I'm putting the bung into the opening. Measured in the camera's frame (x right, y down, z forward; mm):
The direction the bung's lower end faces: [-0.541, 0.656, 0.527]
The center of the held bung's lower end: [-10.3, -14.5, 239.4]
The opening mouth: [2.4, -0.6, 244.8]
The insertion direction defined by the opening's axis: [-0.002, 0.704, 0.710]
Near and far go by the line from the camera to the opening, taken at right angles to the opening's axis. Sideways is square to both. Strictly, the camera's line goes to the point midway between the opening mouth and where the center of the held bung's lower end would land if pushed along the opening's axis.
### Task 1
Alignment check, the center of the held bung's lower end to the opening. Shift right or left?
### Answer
right
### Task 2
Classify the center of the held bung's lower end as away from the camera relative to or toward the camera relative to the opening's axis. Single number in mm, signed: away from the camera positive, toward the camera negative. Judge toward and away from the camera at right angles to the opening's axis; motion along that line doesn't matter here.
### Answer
+6.3
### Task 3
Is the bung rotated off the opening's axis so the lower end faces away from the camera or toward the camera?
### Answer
toward
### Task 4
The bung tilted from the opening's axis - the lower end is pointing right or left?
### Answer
left
